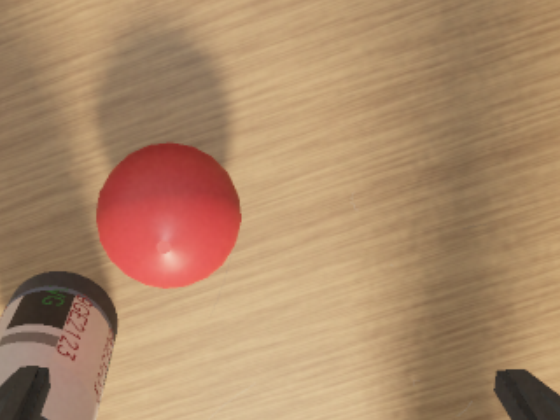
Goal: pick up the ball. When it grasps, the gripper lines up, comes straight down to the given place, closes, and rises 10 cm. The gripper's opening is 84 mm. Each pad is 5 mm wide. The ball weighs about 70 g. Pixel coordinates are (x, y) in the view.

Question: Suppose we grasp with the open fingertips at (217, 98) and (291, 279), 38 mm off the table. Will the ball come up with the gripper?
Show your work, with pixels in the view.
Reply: Way in: clear.
Between the pads: nothing. They close 7 mm to the side of it.
Answer: No.
